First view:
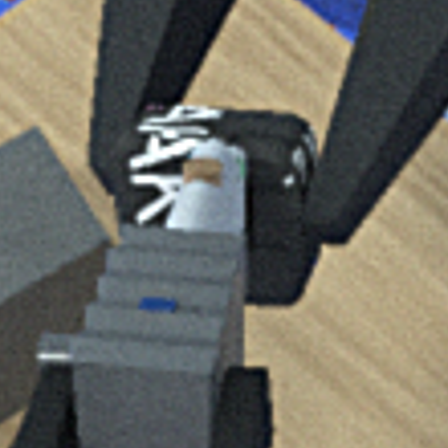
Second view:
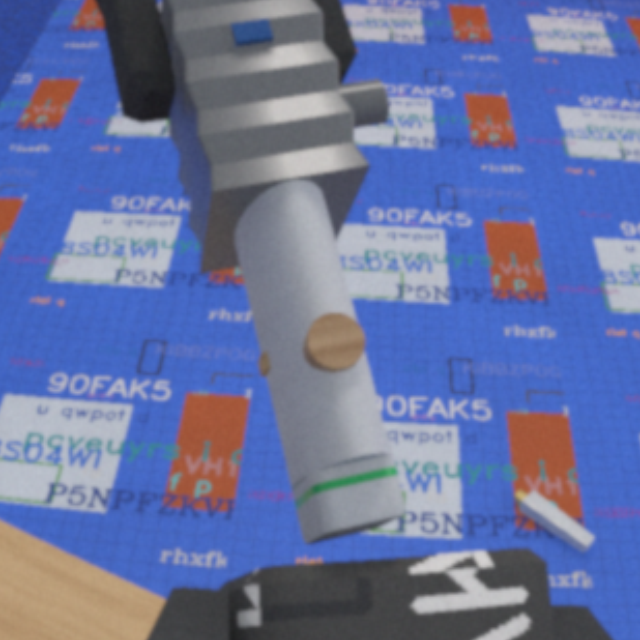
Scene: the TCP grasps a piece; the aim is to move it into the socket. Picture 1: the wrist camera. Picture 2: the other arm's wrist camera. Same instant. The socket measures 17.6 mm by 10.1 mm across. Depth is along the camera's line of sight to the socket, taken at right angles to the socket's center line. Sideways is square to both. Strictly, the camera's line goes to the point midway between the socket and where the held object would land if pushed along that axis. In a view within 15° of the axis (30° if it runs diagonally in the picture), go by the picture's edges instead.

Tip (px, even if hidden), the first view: (218, 187)
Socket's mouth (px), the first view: (226, 211)
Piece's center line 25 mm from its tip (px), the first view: (196, 261)
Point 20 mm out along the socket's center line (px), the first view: (191, 269)
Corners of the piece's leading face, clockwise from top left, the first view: (193, 144), (245, 148), (242, 230), (192, 225)
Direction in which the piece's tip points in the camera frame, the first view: [0.00, -0.53, 0.85]
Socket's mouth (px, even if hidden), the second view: (340, 568)
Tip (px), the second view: (353, 530)
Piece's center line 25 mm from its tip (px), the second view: (303, 323)
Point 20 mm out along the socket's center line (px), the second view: (328, 406)
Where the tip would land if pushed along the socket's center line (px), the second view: (355, 563)
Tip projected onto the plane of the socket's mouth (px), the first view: (224, 178)

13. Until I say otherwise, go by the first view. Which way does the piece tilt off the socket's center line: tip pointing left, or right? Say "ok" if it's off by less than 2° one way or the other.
Left

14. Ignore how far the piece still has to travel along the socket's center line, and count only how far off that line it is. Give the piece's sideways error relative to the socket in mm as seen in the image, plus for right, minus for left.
-3.5 mm

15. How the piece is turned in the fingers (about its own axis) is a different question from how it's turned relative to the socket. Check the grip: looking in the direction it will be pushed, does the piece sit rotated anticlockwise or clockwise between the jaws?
It sits rotated clockwise between the jaws.

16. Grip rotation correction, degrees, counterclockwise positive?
+6°

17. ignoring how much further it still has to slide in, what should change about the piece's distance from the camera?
make it farther

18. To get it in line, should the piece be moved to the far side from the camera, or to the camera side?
To the far side from the camera, 5.9 mm.

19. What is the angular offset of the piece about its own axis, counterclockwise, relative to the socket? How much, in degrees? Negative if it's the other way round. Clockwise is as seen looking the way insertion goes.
-6

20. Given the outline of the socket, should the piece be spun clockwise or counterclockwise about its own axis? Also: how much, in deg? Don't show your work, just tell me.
Counterclockwise, 6°

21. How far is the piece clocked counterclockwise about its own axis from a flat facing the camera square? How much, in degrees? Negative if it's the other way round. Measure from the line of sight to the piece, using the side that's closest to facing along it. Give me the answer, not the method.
14
